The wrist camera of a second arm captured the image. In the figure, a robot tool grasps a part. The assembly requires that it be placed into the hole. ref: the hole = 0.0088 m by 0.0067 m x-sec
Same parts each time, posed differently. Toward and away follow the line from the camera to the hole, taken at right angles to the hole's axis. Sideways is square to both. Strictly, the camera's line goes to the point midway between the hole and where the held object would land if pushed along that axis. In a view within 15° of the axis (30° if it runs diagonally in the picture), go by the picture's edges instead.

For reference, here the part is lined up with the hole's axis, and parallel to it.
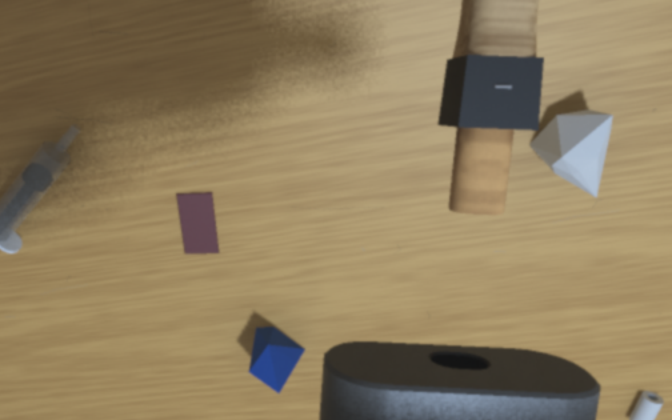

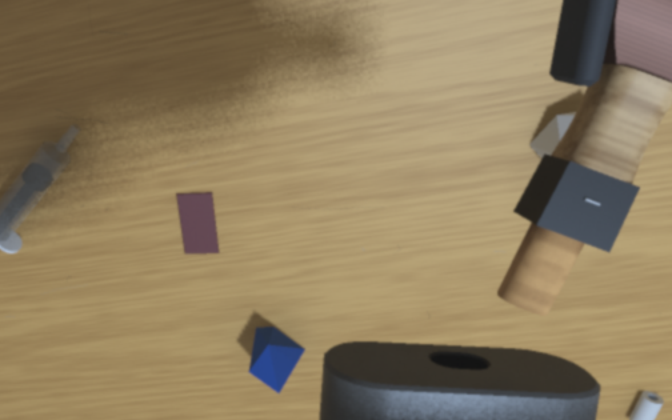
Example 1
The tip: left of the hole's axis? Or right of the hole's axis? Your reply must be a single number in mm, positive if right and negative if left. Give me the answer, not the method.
8.0

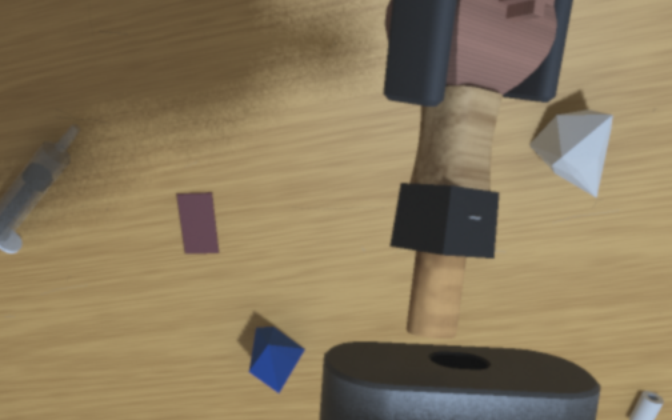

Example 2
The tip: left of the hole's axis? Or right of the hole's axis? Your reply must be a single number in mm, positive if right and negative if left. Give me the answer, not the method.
-4.6

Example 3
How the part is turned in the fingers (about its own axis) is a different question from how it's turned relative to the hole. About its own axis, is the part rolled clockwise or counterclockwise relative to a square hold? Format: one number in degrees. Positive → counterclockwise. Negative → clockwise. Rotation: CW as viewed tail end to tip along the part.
1

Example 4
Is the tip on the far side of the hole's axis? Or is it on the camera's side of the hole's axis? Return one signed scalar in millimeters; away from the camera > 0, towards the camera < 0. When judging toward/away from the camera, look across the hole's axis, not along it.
-4.6

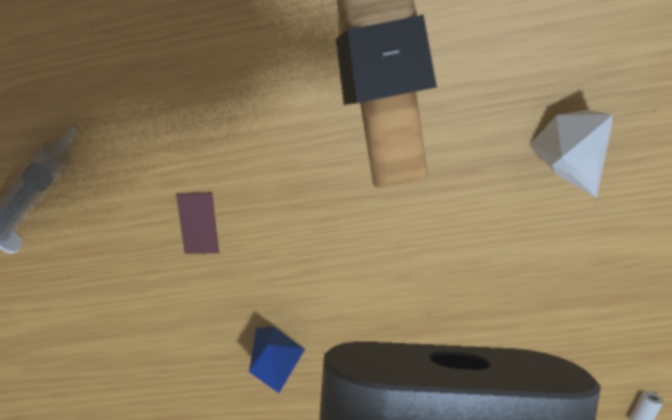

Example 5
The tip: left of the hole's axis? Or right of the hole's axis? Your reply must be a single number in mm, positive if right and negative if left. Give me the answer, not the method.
-11.1

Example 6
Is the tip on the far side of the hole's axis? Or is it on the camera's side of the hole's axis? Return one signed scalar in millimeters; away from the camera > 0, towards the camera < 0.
-5.1

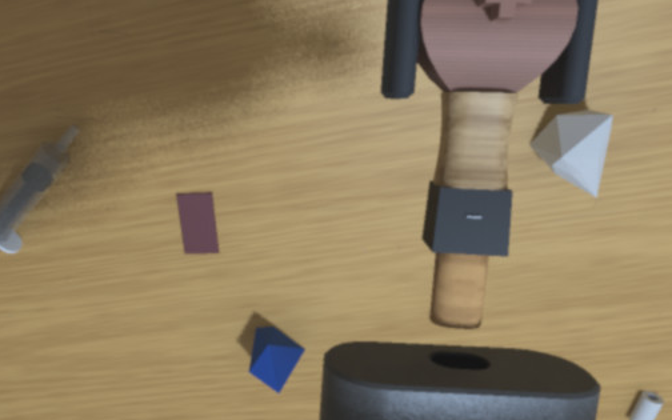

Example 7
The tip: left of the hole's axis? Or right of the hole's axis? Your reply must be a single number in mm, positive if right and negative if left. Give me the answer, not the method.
-1.3

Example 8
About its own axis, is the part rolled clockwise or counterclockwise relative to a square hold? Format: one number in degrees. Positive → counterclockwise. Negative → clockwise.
-6

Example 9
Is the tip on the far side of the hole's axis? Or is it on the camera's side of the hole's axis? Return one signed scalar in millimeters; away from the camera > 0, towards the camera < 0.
3.6
